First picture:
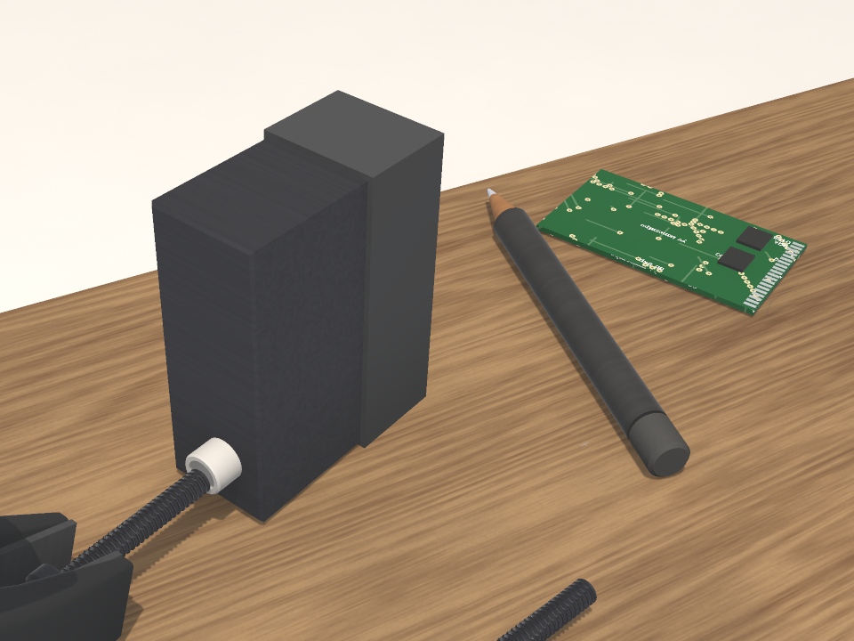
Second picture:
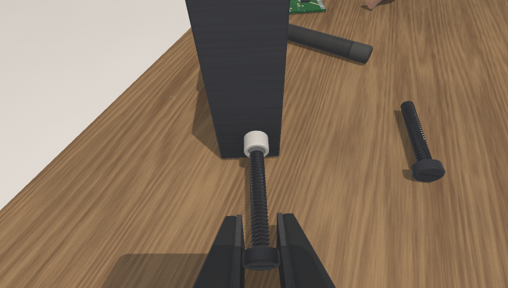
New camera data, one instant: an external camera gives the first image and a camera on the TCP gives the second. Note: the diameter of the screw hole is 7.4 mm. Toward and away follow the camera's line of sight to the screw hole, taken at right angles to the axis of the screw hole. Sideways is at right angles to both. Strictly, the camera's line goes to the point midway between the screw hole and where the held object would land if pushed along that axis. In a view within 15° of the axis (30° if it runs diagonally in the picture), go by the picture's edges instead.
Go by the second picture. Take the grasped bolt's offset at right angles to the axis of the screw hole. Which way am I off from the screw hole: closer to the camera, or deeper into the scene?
Deeper into the scene.
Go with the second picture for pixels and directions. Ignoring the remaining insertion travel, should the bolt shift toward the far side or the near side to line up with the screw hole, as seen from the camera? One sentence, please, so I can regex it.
It should shift toward the near side.
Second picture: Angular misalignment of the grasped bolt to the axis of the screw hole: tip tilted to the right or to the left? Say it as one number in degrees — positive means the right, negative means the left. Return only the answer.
0
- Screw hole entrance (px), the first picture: [201, 475]
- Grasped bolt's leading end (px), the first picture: [201, 479]
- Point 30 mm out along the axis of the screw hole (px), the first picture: [93, 558]
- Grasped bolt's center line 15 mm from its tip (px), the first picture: [149, 519]
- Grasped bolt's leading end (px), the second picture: [256, 154]
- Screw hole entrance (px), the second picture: [256, 152]
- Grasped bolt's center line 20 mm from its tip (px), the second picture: [258, 198]
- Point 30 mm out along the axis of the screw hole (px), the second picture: [259, 224]
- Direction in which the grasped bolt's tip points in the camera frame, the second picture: [-0.03, -0.78, 0.63]
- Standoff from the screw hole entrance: 0 mm
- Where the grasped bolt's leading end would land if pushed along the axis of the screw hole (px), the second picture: [256, 153]
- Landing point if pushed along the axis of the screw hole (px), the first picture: [201, 479]
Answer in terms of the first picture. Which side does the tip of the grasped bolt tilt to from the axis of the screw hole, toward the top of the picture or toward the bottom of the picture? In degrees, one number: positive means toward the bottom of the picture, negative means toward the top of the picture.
0
